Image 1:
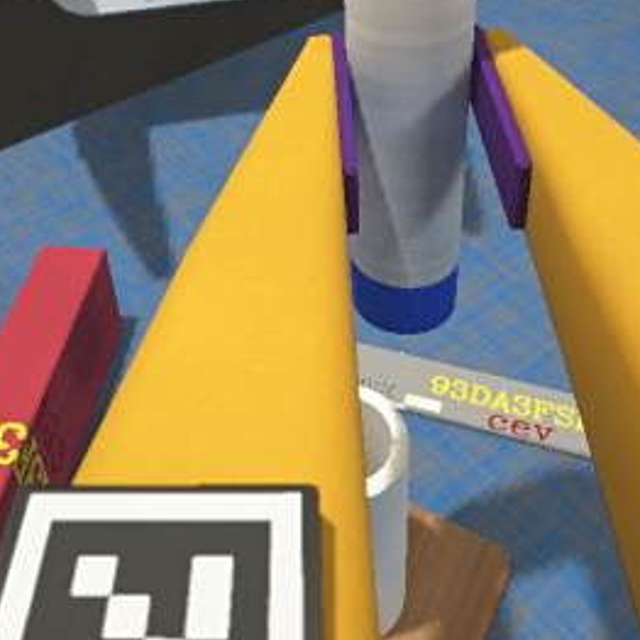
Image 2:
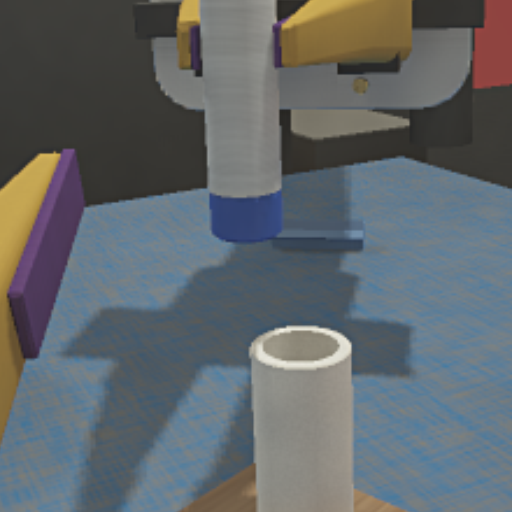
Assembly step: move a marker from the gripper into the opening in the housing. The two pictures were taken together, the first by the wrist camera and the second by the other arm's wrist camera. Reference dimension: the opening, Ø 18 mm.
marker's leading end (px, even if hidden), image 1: (403, 300)
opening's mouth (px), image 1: (339, 437)
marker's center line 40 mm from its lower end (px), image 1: (407, 83)
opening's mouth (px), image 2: (300, 345)
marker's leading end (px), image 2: (247, 233)
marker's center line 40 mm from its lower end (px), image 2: (239, 54)
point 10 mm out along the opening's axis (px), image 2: (299, 305)
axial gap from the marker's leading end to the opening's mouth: 28.4 mm
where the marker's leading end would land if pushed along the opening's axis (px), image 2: (252, 350)
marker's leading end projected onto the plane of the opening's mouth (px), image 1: (400, 417)
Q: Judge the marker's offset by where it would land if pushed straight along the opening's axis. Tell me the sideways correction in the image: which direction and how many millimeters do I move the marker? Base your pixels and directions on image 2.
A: Right, 11.3 mm
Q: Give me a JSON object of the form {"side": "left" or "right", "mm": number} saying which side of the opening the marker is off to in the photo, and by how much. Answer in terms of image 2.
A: {"side": "left", "mm": 11.3}
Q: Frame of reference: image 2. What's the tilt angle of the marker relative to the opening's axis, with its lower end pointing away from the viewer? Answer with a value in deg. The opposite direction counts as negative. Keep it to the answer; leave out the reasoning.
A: 0
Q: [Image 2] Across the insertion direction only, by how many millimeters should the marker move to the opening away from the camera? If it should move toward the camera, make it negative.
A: +1.9 mm
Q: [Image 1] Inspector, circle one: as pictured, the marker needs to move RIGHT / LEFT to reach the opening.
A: Left
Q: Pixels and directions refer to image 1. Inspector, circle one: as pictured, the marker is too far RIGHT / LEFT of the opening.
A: Right
